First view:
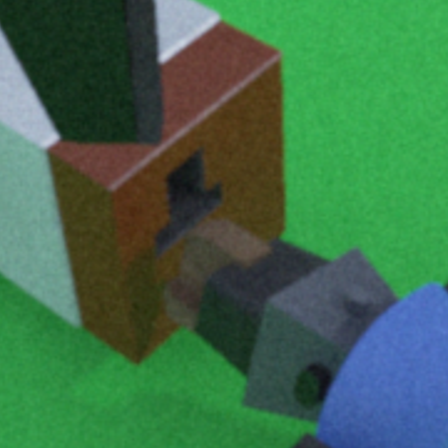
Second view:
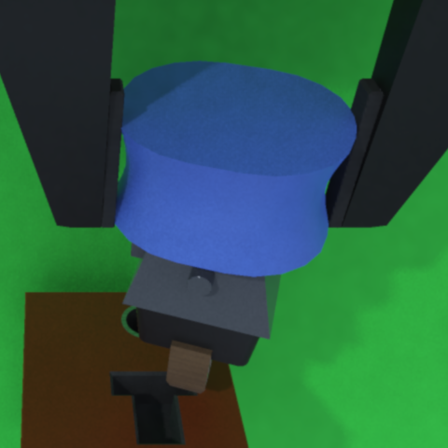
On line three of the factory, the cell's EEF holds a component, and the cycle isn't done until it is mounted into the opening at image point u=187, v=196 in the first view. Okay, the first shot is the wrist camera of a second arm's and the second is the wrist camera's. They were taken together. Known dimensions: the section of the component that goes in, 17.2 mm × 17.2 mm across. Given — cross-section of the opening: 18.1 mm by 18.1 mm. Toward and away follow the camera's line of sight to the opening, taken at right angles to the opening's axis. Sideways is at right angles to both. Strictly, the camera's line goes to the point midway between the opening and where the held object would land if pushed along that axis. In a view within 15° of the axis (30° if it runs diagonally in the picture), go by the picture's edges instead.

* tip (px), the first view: (193,256)
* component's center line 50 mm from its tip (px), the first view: (407,391)
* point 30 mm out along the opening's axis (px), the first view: (306,270)
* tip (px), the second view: (191,365)
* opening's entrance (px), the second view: (156,406)
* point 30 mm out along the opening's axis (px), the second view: (170,313)
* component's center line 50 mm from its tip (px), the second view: (221,183)
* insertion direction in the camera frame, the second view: [0.00, 0.77, 0.64]
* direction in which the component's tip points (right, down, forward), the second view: [0.01, 0.78, 0.63]
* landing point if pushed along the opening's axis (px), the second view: (187,388)
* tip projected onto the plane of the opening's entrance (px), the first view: (162,236)

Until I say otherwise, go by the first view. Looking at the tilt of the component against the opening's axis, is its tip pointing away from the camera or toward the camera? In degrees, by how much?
toward, 0.7 degrees

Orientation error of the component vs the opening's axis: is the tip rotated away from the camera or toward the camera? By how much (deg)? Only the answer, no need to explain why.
toward, 0.7 degrees

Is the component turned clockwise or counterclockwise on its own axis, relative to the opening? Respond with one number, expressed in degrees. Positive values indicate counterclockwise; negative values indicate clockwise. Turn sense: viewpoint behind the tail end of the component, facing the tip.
-19.9

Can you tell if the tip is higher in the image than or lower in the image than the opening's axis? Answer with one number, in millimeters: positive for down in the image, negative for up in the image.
9.1

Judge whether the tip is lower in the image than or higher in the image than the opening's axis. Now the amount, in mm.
lower, 9.1 mm

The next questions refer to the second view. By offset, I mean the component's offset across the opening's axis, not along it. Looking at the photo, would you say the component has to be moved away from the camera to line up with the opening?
No
